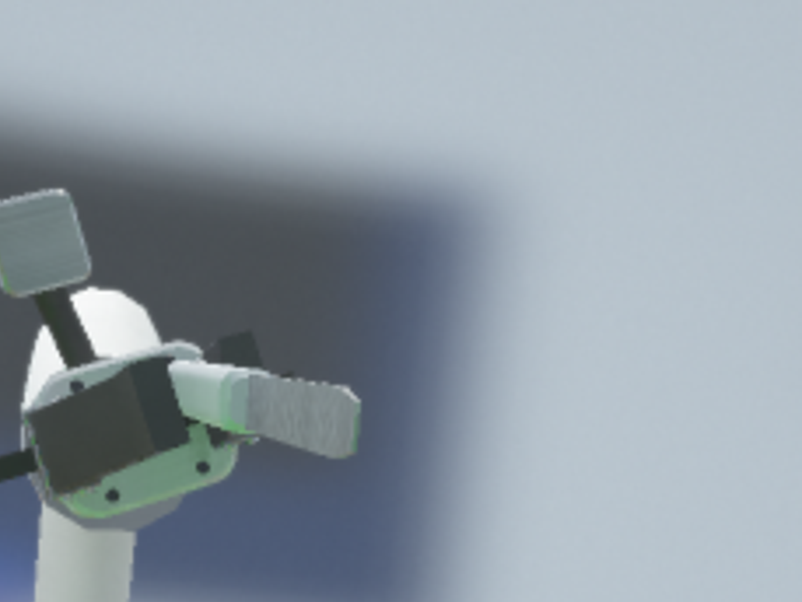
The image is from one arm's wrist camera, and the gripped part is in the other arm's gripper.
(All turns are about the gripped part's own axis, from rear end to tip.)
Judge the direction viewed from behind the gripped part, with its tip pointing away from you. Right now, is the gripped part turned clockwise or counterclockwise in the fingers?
counterclockwise
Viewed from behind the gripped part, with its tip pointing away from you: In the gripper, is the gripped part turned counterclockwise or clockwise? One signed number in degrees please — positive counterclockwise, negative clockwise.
19
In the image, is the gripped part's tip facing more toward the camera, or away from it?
toward
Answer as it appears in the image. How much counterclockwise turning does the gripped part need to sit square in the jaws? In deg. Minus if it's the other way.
19
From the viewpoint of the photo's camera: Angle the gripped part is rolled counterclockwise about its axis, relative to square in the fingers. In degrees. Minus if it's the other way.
-19
